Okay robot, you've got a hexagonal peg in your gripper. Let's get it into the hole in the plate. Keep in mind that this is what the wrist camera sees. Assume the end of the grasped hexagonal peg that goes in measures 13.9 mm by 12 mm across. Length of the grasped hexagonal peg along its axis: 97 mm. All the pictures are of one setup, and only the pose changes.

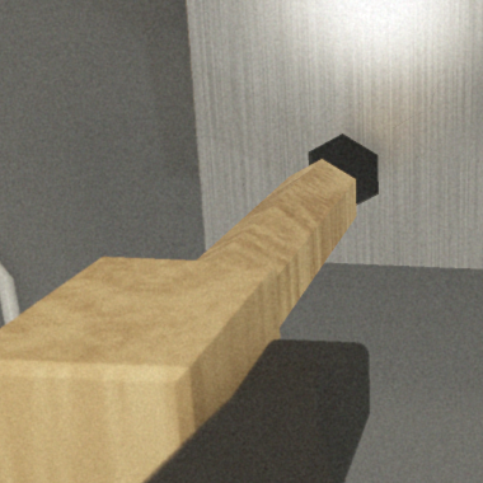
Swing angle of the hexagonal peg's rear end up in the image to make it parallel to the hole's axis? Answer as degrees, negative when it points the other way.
0

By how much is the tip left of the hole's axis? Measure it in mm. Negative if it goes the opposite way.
0

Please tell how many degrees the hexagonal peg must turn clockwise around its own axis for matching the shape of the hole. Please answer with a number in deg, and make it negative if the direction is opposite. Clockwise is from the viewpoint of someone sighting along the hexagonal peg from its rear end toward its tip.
0

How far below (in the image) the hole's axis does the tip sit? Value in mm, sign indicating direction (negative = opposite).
0
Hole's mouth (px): (343, 173)

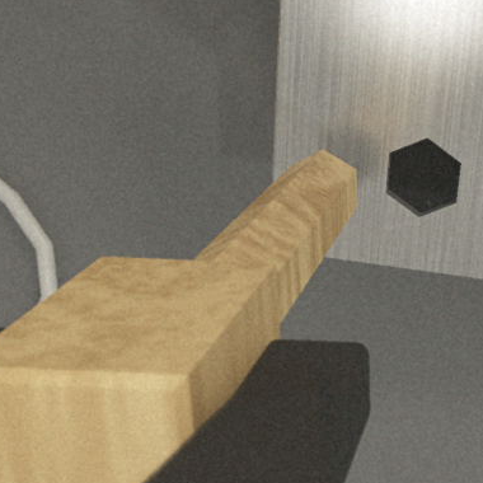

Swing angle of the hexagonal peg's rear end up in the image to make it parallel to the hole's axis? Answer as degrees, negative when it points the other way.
0

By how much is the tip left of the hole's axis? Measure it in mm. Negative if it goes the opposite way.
16

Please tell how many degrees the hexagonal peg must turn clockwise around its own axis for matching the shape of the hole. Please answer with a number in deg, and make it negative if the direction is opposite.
6

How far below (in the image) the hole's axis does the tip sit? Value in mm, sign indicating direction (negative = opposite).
-2
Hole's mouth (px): (423, 178)

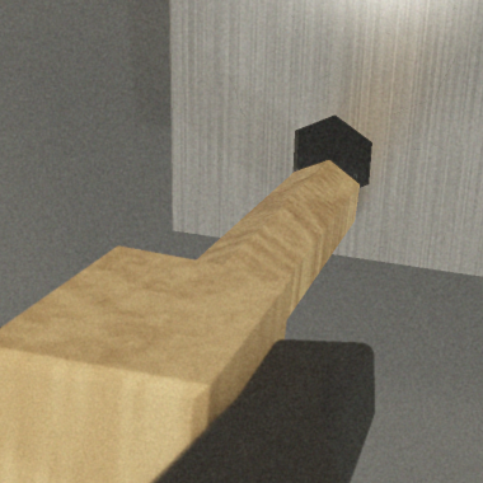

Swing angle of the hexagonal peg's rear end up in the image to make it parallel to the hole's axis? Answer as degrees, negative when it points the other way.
-6

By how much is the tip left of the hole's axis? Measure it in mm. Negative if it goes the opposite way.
2

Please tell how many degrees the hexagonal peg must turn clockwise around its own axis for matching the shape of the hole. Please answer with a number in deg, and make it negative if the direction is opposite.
-2

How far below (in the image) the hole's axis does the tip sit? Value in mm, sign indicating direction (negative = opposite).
7
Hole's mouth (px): (332, 157)

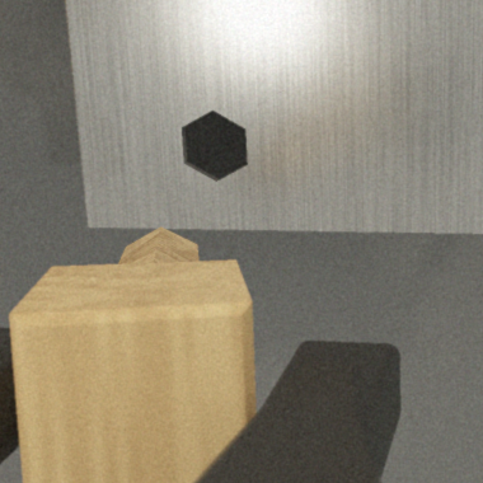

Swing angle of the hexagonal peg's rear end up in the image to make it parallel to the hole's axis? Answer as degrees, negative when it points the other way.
-7

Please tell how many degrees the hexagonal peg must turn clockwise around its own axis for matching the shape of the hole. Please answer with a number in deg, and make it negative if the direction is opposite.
0

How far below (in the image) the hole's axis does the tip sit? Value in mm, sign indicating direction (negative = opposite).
15
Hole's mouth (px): (214, 146)

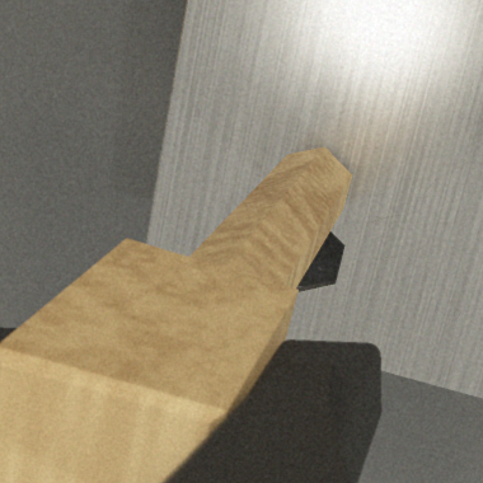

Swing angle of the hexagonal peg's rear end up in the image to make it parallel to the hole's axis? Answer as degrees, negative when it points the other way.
2

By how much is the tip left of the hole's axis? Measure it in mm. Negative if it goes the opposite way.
-4

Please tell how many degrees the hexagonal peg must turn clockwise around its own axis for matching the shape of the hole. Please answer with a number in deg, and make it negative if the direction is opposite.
-2

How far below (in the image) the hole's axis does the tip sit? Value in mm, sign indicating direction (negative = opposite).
-14
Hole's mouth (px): (304, 254)

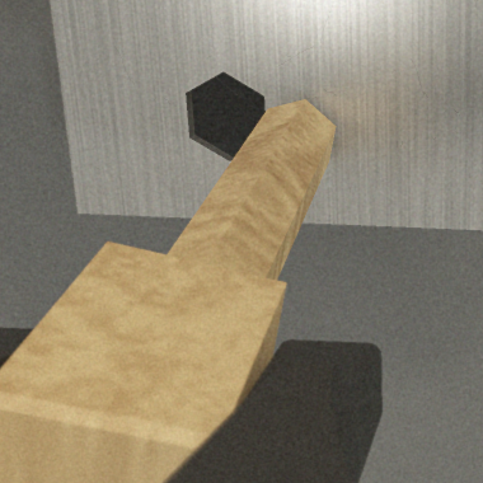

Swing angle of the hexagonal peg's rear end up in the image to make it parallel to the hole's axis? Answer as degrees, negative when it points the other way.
8

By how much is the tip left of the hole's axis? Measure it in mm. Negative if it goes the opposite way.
-13

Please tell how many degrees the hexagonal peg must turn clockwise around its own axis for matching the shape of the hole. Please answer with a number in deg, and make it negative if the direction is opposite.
-14

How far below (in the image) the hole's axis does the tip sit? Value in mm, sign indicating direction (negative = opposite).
3
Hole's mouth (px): (226, 117)

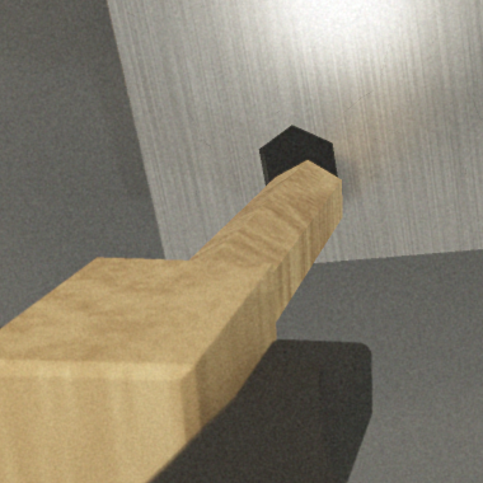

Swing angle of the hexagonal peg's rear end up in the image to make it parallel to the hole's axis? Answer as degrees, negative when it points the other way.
0

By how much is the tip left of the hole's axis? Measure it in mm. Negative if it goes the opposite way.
-3

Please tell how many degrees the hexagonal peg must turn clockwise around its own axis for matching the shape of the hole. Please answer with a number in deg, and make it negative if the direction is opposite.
-7

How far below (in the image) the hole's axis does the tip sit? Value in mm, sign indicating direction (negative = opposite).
4
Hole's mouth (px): (299, 167)

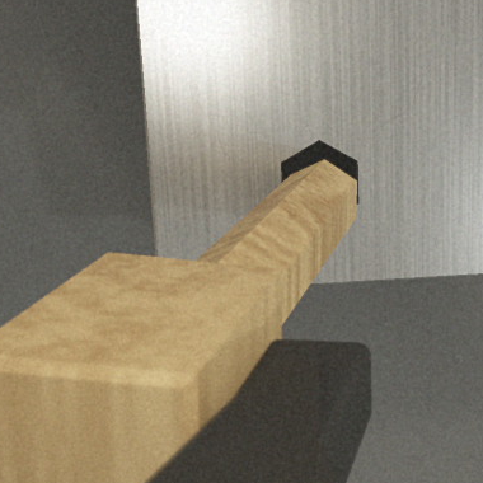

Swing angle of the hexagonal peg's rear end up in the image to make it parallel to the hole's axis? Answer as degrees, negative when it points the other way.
3

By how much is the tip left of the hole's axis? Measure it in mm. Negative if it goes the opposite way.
0

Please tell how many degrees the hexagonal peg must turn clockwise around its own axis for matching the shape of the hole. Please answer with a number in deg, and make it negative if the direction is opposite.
-3

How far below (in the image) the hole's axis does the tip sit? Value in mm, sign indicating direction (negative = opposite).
2
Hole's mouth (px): (320, 183)
